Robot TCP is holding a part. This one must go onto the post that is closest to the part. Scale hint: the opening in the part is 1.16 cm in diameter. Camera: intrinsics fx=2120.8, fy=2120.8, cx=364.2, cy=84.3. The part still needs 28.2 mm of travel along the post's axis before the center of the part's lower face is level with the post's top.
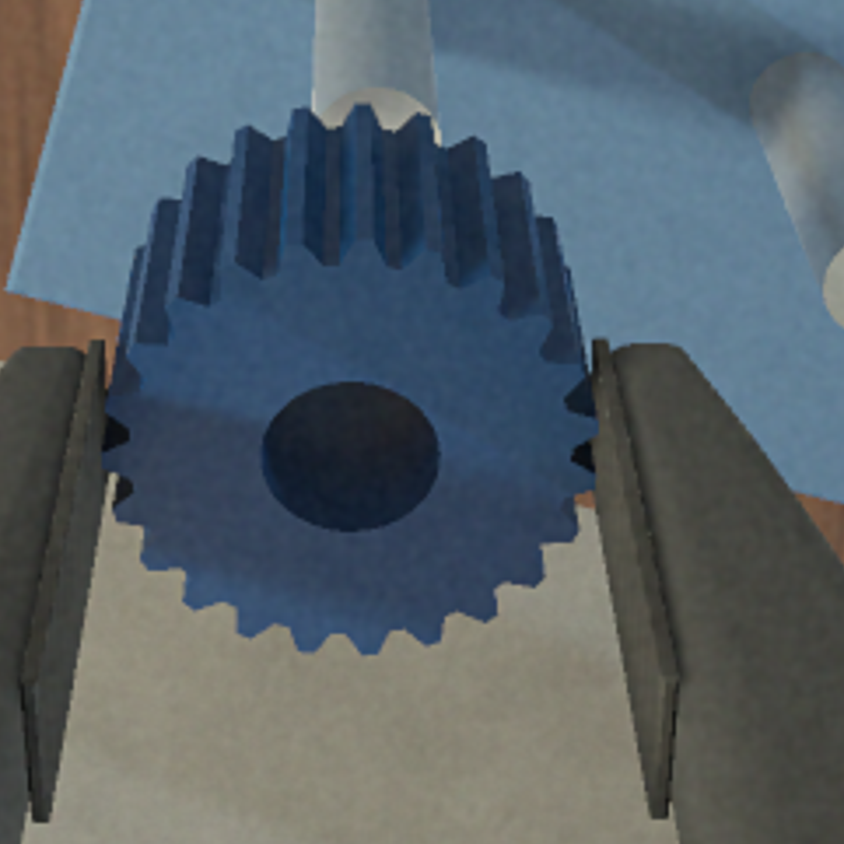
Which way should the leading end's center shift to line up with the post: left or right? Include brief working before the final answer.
Leading end at (350, 302), post at (376, 146)
Gap along the axis ≈ 28.2 mm
Pushed straight on, it lands at (349, 132)
Its miss has a component of 26.0 px left
Scale that way ≈ 11.78 px/mm
Offset = 26.0 / 11.78 = 2.2 mm
So: right
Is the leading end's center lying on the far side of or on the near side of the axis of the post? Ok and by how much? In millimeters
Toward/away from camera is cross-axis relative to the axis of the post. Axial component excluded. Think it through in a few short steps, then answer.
Leading end at (350, 302), post at (376, 146)
Gap along the axis ≈ 28.2 mm
Pushed straight on, it lands at (349, 132)
Its miss has a component of 15.1 px to the near side
Scale that way ≈ 10.56 px/mm
Offset = 15.1 / 10.56 = 1.4 mm
So: near side, 1.4 mm
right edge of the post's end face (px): (441, 145)
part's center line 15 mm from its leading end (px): (350, 418)
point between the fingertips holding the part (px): (349, 398)
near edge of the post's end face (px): (375, 87)
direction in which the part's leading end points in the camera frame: [-0.01, -0.42, 0.91]
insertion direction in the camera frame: [-0.01, -0.42, 0.91]
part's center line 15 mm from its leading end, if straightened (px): (351, 418)
